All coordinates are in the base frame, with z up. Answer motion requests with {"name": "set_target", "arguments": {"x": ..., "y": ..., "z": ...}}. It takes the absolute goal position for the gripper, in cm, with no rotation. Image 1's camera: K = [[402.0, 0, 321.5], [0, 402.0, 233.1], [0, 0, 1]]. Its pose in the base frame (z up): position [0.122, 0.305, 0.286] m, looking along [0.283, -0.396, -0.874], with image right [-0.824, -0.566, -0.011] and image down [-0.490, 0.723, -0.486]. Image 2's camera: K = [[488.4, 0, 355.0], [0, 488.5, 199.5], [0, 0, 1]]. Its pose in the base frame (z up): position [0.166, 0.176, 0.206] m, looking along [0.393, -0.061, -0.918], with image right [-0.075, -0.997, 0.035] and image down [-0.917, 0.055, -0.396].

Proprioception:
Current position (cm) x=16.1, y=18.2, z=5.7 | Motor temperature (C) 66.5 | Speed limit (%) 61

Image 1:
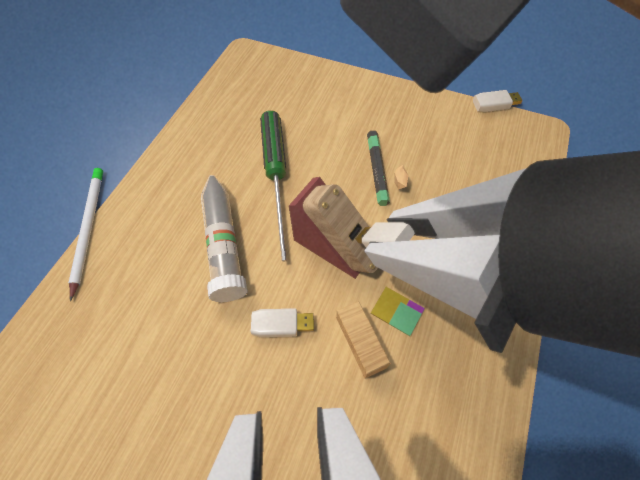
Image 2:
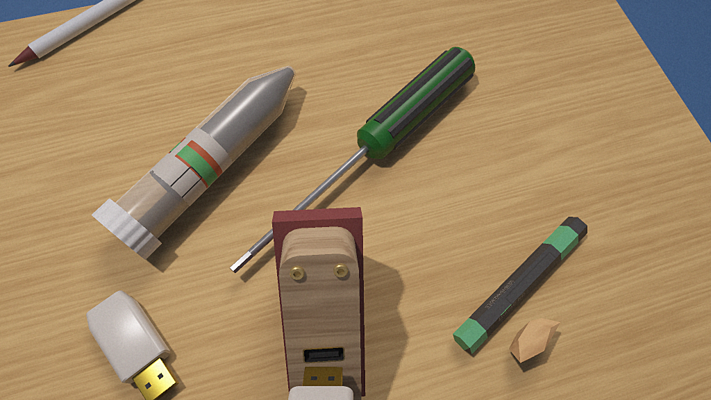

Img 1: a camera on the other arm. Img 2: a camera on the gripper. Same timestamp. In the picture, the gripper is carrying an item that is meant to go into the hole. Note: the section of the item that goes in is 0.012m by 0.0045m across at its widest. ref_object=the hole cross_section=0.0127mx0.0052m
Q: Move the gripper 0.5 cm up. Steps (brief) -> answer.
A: Now at x=16.1, y=18.2, z=5.7
Move by x=0.0, y=0.0, z=0.5
x: 16.1 + 0.0 = 16.1
y: 18.2 + 0.0 = 18.2
z: 5.7 + 0.5 = 6.2
=> {"name": "set_target", "arguments": {"x": 16.1, "y": 18.2, "z": 6.2}}

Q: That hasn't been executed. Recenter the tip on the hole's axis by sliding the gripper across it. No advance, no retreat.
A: {"name": "set_target", "arguments": {"x": 16.3, "y": 18.2, "z": 5.9}}
